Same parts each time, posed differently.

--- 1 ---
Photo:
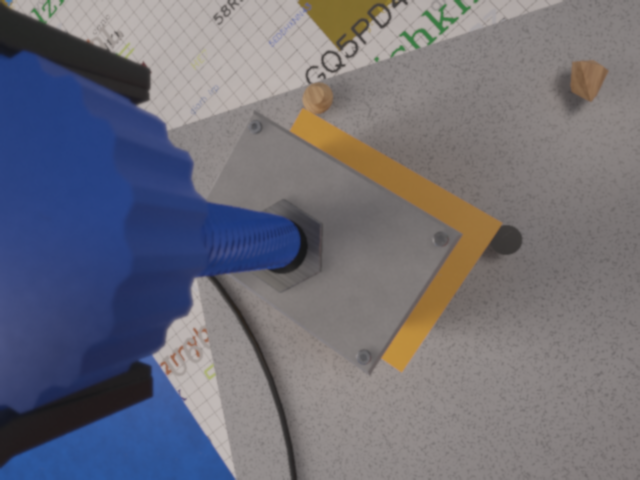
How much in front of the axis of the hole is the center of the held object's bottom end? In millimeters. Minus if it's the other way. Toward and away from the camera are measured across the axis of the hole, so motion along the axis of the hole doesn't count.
-1.2
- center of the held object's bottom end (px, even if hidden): (276, 241)
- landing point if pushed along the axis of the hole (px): (277, 241)
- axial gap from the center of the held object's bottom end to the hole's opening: 1.4 mm

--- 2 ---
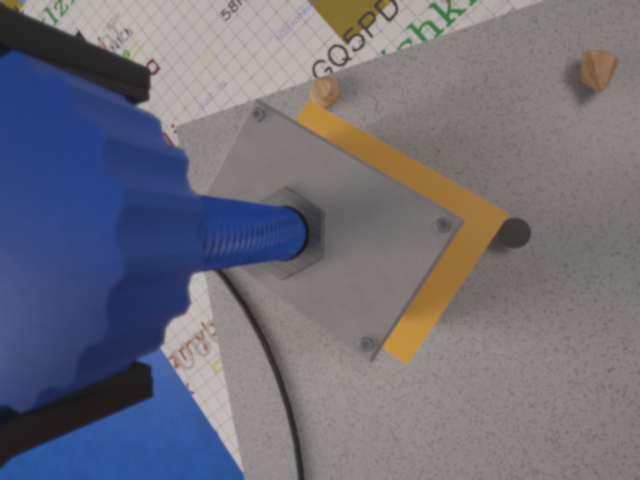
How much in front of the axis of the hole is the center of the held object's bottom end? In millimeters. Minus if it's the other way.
0.0
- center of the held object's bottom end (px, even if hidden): (281, 233)
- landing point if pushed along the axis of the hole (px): (283, 233)
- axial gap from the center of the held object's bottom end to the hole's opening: 1.6 mm
